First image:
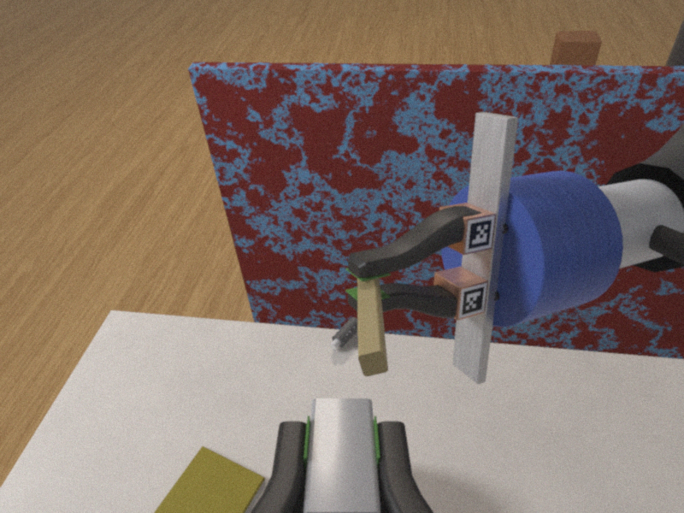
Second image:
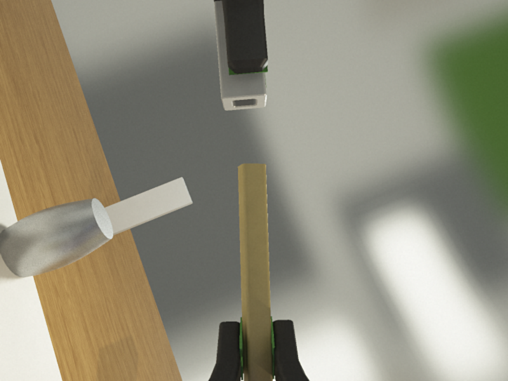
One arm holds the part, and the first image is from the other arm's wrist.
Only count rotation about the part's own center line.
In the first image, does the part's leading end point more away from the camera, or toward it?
toward
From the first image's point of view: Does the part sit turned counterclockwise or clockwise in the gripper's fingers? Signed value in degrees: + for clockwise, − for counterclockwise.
-16
